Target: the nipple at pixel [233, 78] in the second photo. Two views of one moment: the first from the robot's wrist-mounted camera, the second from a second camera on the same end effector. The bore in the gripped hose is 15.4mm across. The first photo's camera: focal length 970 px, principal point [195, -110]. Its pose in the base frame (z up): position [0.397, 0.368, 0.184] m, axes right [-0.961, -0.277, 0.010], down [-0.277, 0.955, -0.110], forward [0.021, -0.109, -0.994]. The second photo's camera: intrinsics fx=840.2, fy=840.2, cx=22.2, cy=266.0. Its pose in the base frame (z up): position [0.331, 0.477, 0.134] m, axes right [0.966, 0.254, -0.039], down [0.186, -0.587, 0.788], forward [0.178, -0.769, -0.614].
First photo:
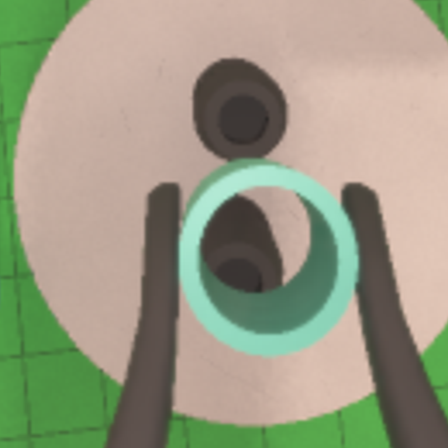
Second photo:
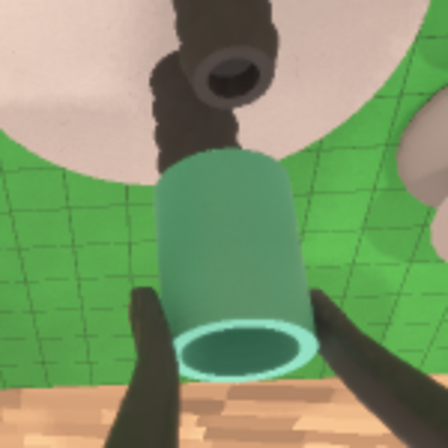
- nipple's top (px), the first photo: [237, 284]
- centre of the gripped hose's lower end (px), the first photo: [253, 232]
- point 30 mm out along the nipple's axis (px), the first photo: [251, 359]
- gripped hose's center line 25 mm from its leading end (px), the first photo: [267, 257]
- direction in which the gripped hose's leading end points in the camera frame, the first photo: [0.00, 0.23, 0.97]
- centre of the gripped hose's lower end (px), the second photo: [220, 189]
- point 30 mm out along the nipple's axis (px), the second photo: [261, 234]
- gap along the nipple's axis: 12.6 mm
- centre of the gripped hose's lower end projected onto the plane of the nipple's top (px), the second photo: [211, 130]
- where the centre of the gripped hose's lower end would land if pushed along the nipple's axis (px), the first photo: [247, 212]

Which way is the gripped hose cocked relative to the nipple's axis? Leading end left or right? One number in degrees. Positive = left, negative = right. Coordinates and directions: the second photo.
-1.4

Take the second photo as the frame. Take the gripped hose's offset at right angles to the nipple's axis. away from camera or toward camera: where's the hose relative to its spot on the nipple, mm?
away from camera, 9.4 mm

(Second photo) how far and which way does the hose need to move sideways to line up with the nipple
4.3 mm right

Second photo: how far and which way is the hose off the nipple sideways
4.3 mm left

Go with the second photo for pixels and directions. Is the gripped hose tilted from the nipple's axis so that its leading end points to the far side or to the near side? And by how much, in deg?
near side, 7.1°
